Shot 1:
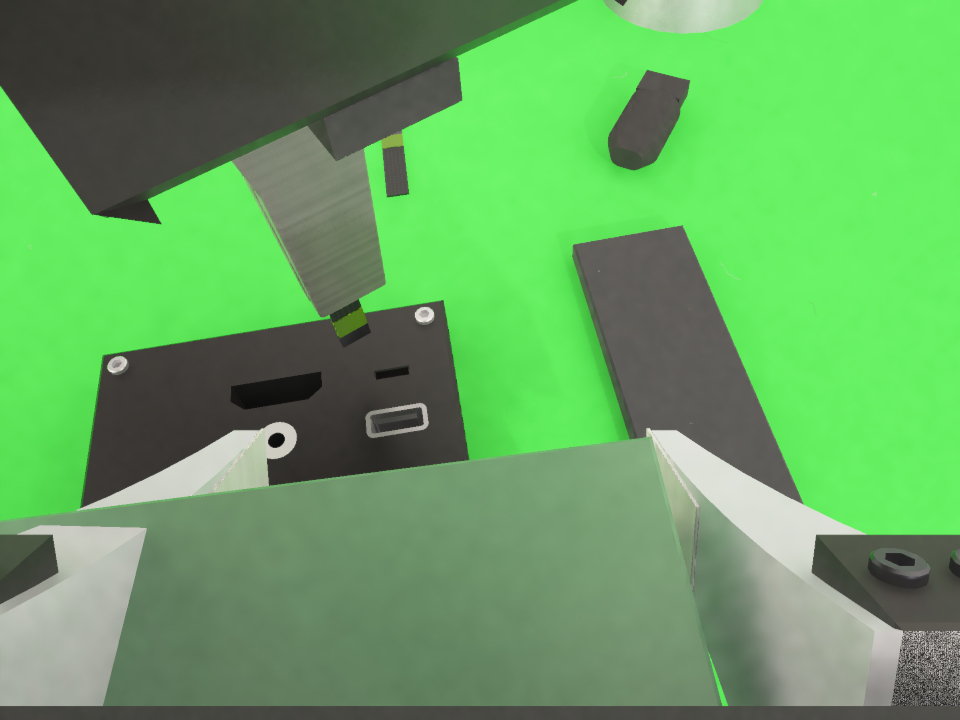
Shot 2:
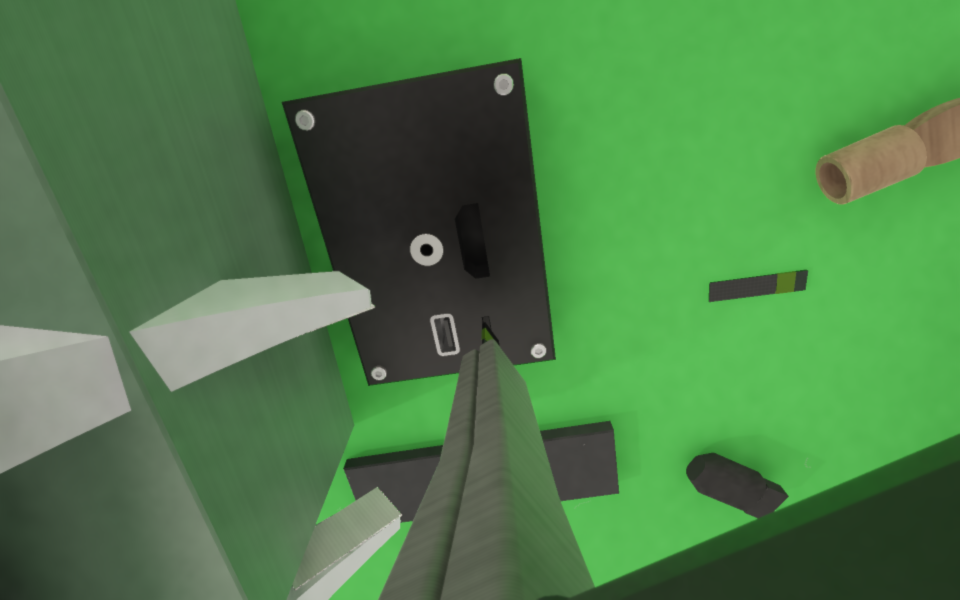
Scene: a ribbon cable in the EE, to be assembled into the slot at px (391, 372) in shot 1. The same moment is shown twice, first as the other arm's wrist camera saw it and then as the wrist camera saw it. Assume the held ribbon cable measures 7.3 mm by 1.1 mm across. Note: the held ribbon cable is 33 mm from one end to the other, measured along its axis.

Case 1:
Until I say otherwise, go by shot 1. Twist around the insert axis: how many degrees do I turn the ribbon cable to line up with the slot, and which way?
25°, clockwise
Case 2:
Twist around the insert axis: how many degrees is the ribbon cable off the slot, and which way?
25°, counterclockwise
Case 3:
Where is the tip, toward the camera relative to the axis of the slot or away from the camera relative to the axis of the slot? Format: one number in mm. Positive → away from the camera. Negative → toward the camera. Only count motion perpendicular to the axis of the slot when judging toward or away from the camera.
2.9
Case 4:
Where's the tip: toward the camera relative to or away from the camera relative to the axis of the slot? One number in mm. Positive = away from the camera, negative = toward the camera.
2.9
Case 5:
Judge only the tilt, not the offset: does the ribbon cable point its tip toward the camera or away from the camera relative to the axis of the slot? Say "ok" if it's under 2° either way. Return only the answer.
ok
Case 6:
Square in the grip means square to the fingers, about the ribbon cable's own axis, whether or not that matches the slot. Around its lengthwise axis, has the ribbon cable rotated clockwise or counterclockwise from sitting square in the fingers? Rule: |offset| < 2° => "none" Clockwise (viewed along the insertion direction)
none
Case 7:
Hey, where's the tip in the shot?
(356, 338)
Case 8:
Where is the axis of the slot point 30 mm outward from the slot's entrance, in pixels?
(369, 299)
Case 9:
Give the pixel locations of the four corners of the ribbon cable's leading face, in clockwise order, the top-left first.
(341, 344), (368, 329), (371, 332), (343, 347)
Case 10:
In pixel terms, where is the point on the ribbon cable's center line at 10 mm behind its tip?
(346, 313)
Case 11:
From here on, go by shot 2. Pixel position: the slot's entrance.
(487, 329)
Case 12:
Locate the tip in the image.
(490, 332)
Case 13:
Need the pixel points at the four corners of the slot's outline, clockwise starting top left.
(481, 317), (488, 317), (492, 339), (485, 340)
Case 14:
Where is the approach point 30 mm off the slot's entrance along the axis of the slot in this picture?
(488, 380)
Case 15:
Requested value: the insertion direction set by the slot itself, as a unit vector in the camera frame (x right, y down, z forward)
[0.00, -0.40, 0.92]
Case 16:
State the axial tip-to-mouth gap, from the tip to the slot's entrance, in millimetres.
14.2 mm
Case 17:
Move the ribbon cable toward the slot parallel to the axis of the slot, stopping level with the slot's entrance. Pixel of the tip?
(489, 311)
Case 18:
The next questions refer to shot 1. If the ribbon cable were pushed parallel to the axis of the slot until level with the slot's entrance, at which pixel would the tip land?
(367, 370)
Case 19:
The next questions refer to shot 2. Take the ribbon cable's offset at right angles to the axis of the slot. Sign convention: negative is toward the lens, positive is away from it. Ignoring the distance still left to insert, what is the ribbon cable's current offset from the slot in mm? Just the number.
-6.1
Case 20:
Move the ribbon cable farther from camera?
Yes
